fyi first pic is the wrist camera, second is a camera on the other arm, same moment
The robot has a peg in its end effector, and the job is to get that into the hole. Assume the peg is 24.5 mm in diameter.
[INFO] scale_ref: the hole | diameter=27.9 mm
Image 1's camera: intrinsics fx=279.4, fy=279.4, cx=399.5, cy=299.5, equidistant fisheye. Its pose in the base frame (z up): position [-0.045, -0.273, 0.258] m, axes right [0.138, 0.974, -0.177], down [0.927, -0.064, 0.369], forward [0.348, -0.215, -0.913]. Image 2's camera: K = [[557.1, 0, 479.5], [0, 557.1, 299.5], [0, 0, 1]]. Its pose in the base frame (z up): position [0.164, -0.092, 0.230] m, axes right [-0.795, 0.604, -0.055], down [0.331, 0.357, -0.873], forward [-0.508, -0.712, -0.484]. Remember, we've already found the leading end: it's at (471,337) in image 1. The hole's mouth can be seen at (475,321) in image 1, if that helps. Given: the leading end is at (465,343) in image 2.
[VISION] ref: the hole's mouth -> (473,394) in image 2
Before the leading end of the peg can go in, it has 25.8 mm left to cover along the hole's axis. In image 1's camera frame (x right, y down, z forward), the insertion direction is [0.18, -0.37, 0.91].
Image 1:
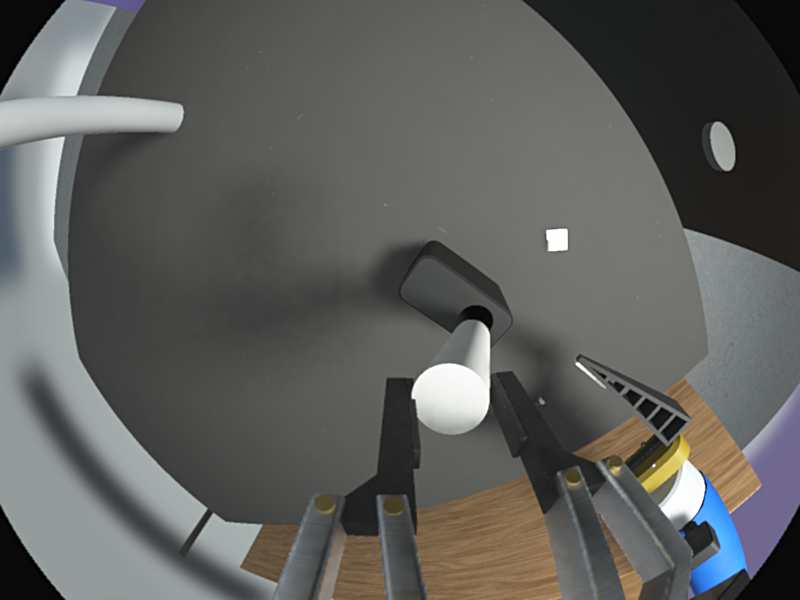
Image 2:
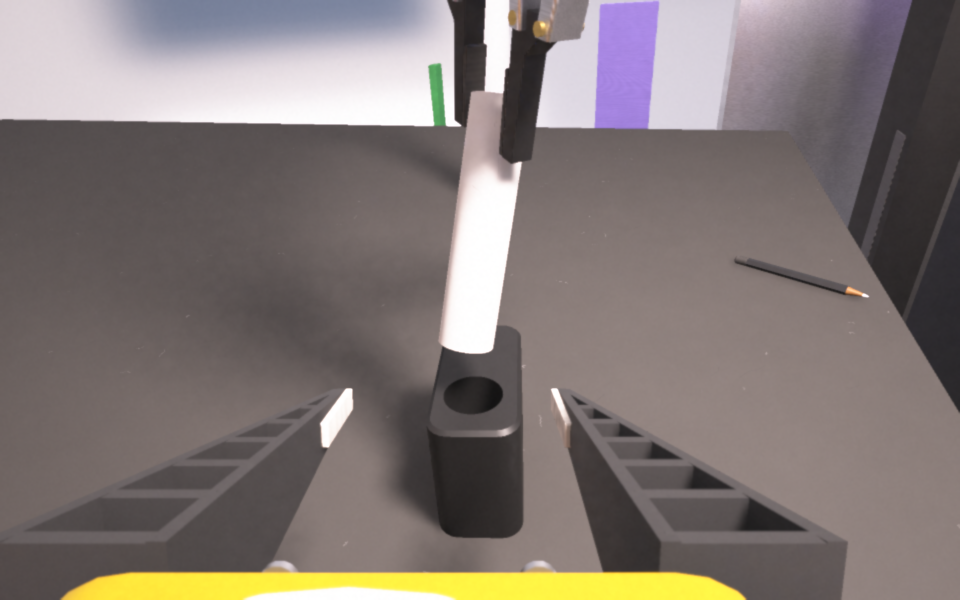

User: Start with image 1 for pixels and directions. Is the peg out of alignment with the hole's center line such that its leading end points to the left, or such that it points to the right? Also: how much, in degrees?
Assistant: right, 4 degrees

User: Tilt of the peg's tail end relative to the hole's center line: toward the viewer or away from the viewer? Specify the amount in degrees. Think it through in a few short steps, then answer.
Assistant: If it were straight, the peg would be seen about 30° from end-on
It's seen about 11° from end-on
Its tail end leans 30 - 11 = 19° toward the viewer, so its leading end points away from the viewer
Answer: toward, 19 degrees

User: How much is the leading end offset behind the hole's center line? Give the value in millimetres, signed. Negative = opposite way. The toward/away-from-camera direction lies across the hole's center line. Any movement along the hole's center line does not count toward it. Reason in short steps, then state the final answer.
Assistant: Image 1: leading end at (471,337), hole at (475,321)
Image 2: leading end at (465,343), hole at (473,394)
Let g be the gap along the axis, d the offset away from image 1's camera, and s the offset to the right in image 1
s ≈ -4.1 mm
In image 1 it looks 10.3 mm out along the axis: 0.44 g + 0.9 d + 0.02 s = 10.3
In image 2 it looks 22.6 mm out along the axis: 0.78 g - 0.39 d - 0.49 s = 22.6
Solving: g = 25.8 mm, d = -1.1 mm
Answer: -1.1

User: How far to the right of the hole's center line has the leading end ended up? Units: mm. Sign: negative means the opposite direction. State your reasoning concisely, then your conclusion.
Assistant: Leading end at (471,337), hole at (475,321)
Gap along the axis ≈ 25.8 mm
Pushed straight in, it lands at (469,321)
Its miss has a component of 5.4 px to the left
Scale that way ≈ 1.31 px/mm
Offset = 5.4 / 1.31 = 4.1 mm
Answer: -4.1
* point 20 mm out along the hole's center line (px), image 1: (477,334)
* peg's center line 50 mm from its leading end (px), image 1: (465,356)
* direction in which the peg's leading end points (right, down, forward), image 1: [0.31, -0.06, 0.95]
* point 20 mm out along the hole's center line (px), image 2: (470,359)
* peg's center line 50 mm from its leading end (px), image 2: (481,233)
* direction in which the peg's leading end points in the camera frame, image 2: [-0.14, 0.96, 0.22]
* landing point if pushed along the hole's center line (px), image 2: (469,389)
